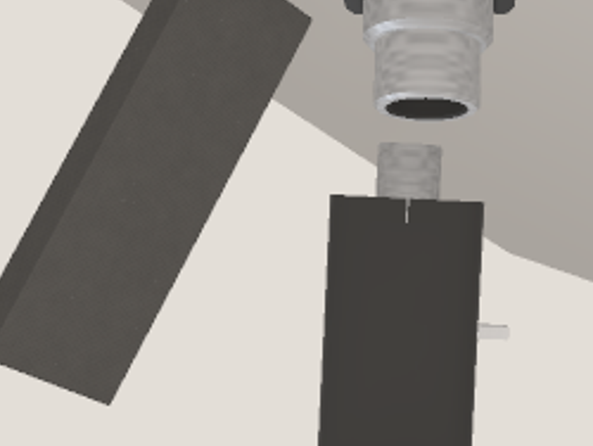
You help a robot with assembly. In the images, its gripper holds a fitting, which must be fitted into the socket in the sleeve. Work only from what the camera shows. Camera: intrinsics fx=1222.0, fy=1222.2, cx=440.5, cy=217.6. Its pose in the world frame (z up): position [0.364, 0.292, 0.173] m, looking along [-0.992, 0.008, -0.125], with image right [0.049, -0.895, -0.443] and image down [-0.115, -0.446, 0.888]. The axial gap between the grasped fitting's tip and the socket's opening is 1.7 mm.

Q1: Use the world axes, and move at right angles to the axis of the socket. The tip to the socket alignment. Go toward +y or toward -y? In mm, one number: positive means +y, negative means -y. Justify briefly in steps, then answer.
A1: Move to the right ≈ 1.9 mm, along [0.03, -0.90, -0.43]
Move further from the camera ≈ -10.7 mm, along [-1.00, -0.05, 0.04]
y: 1.9 × -0.9 + -10.7 × -0.05 = -1.2 mm
=> -1.2

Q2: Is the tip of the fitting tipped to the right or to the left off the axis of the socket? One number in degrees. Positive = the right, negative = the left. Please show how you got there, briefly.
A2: Tip at (410, 144)
30 mm back along its center line: (398, 382)
If it were straight, that would be at (405, 385)
The difference has a component of 8.1 px to the left
At about 8.1 px/mm, that's 8.1 / 8.1 = 1.0 mm
Its back end leans asin(1.0 / 30) = 2° that way, so its tip points to the right
=> 2

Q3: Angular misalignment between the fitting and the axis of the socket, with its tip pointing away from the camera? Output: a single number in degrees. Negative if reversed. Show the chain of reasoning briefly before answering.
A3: If it were straight, the fitting would be seen about 76° from end-on
It's seen about 88° from end-on
Its back end leans 88 - 76 = 12° further from the camera, so its tip points nearer to the camera
=> -12

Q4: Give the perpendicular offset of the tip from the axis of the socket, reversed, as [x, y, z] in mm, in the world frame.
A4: [10.7, -1.2, -1.3]

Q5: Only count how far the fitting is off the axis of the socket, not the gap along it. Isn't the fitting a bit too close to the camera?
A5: No

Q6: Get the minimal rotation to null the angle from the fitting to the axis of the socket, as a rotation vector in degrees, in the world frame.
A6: [2, 10, 5]

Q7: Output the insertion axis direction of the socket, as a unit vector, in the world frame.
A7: [-0.06, 0.43, -0.90]
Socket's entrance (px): (426, 109)
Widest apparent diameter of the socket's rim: 78 px
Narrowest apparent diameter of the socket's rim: 20 px
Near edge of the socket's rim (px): (427, 98)
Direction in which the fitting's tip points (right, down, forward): [0.05, -1.00, -0.02]
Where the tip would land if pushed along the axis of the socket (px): (410, 131)
